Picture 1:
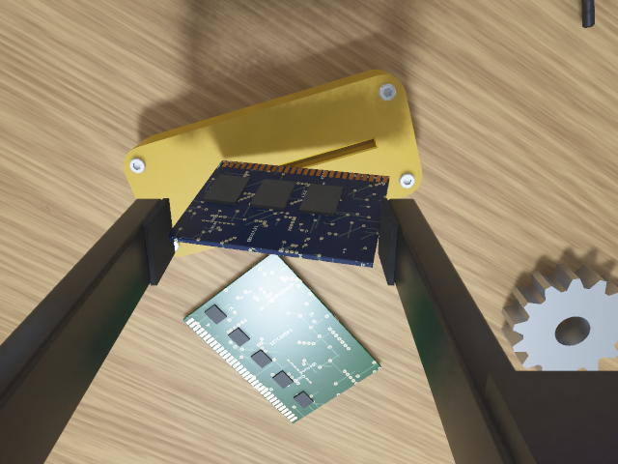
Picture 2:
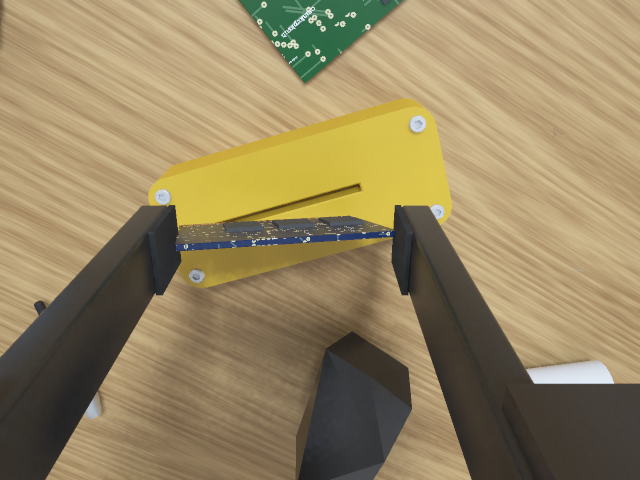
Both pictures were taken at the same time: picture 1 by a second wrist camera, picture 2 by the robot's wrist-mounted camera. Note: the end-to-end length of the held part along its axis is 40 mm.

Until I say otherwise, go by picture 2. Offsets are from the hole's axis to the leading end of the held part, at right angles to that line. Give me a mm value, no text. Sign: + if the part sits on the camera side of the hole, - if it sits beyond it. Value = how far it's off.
-1.7
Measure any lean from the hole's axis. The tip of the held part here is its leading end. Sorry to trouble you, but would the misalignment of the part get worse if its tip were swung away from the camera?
Yes
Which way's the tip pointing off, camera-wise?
Away from the camera.
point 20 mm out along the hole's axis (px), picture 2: x=274, y=233
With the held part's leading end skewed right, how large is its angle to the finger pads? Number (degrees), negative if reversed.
-13
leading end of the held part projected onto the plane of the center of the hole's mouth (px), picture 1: x=303, y=162
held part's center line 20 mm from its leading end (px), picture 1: x=286, y=206
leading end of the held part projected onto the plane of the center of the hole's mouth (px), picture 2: x=270, y=213
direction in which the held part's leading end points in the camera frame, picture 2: [-0.23, -0.13, 0.96]
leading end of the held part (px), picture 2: x=268, y=222
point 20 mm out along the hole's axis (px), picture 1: x=292, y=184
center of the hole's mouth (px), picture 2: x=279, y=210
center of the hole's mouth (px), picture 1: x=294, y=165
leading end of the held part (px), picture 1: x=303, y=169
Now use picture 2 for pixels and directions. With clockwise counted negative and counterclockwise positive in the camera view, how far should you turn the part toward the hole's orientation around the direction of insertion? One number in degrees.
+16°
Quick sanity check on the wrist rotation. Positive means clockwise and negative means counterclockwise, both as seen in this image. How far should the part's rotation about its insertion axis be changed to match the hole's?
-16°
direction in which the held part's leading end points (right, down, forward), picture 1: [0.23, -0.60, 0.77]
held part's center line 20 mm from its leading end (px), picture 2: x=278, y=230
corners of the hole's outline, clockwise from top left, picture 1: x=214, y=184, x=374, y=138, x=376, y=146, x=217, y=191
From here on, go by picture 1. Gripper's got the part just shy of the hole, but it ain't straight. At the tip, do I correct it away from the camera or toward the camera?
Away
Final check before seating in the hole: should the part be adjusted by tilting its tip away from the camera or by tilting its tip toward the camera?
It should be adjusted by tilting its tip 16° away from the camera.
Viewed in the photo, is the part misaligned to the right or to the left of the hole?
Right
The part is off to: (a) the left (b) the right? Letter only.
b
